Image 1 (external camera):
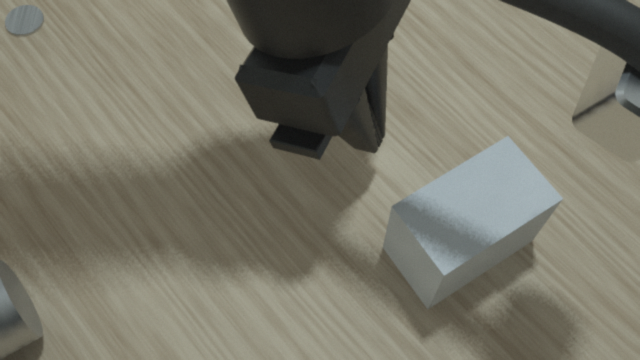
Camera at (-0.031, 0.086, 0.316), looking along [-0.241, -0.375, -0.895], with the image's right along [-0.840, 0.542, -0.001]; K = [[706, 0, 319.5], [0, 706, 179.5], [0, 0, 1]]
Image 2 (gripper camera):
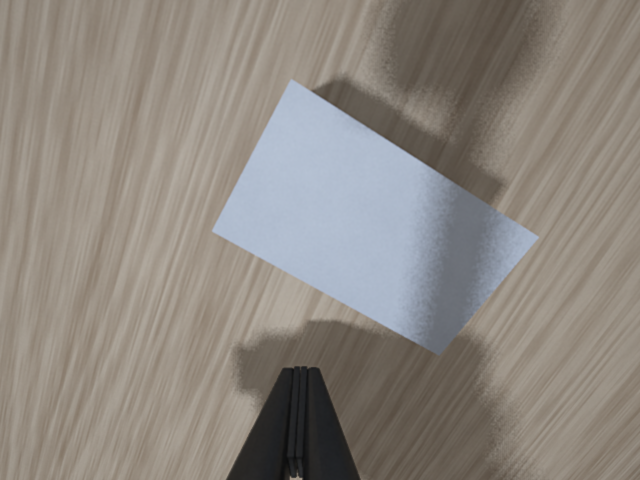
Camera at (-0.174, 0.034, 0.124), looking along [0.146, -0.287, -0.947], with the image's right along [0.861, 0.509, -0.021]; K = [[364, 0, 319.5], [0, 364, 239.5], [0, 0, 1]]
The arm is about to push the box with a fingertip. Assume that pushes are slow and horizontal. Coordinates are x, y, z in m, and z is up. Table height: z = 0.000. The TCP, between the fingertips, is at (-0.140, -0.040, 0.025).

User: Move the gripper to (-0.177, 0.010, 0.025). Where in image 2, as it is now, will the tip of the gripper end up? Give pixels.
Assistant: (275, 190)

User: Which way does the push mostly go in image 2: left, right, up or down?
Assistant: up

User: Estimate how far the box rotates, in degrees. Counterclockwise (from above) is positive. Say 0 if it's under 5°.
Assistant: -27

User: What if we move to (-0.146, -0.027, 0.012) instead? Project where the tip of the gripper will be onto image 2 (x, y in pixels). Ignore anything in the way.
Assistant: (309, 317)
